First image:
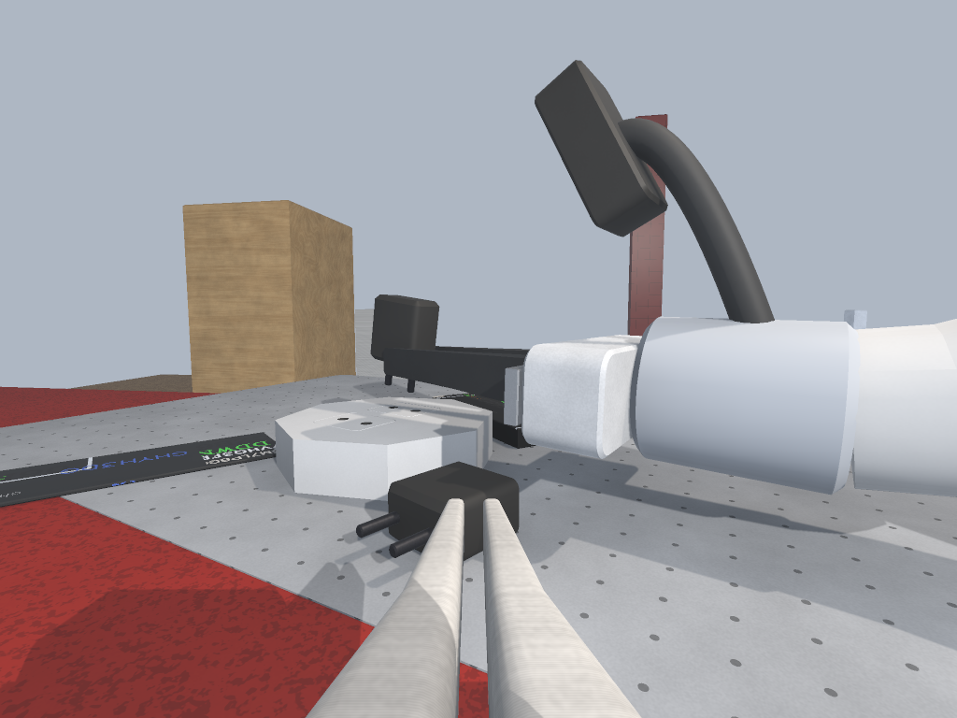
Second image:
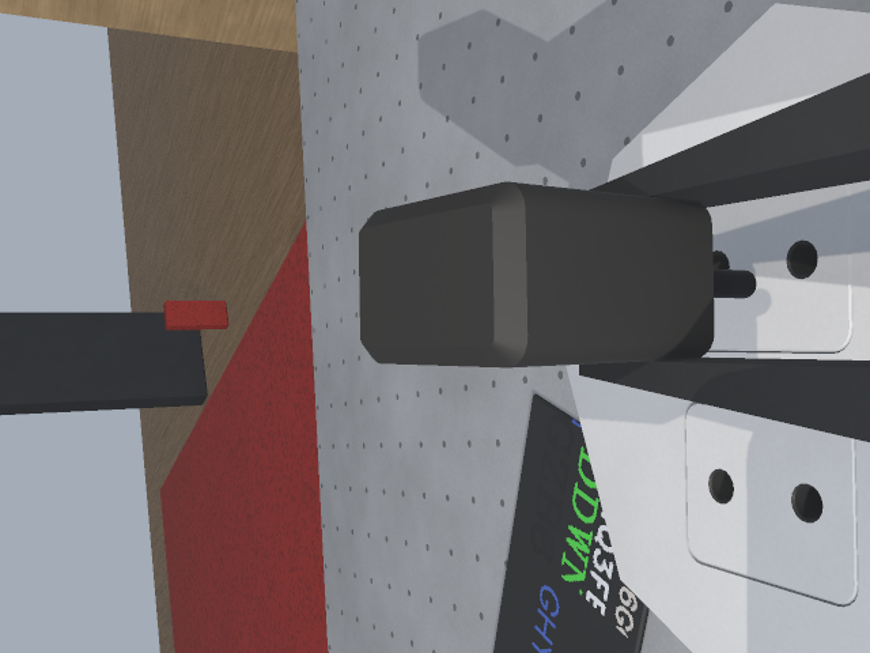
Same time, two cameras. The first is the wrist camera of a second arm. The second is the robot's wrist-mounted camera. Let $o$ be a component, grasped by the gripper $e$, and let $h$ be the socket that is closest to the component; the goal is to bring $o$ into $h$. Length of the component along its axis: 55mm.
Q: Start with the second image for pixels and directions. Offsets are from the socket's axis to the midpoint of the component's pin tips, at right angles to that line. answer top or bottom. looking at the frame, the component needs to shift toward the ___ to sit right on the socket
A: top
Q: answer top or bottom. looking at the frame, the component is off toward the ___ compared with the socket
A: bottom
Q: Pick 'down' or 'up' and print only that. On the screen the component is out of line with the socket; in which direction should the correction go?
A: up
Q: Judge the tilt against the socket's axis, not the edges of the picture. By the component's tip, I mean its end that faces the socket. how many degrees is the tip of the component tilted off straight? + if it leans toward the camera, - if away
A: -8°
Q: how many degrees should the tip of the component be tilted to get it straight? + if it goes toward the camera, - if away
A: +8°
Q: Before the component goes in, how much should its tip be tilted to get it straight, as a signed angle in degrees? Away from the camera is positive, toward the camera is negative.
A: -8°
